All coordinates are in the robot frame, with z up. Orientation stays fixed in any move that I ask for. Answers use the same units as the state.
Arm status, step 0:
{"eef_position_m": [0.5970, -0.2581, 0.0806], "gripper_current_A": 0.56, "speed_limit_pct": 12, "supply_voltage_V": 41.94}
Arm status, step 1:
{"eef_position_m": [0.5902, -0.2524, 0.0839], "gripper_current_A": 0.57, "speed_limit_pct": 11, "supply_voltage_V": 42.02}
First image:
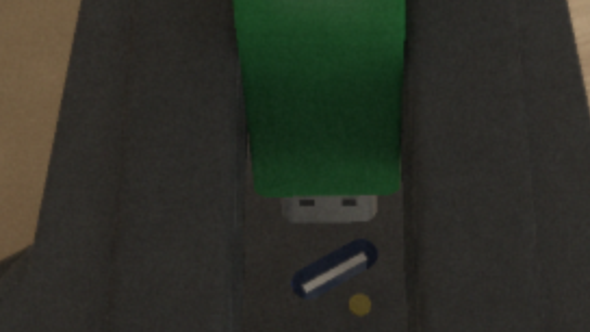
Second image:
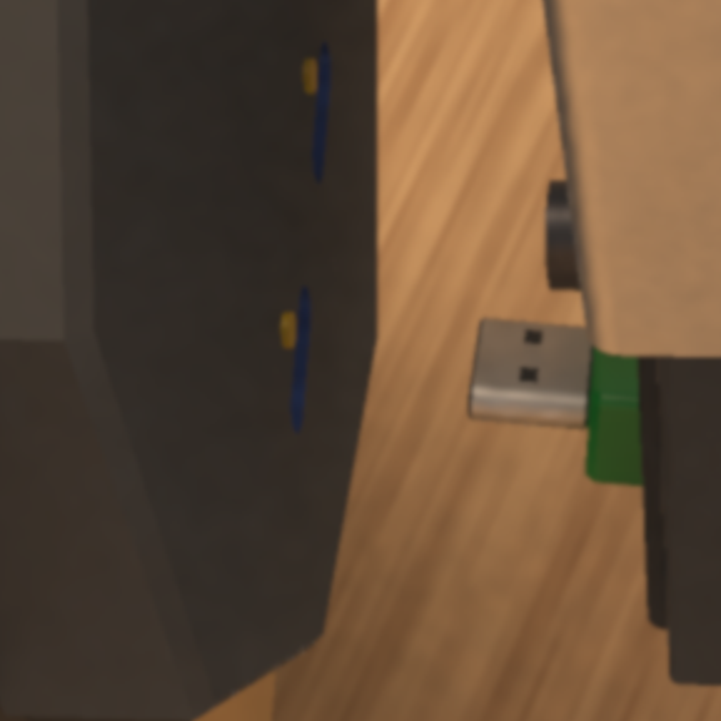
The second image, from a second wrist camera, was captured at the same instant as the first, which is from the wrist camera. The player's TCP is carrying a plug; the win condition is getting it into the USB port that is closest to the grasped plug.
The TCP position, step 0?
[0.5970, -0.2581, 0.0806]
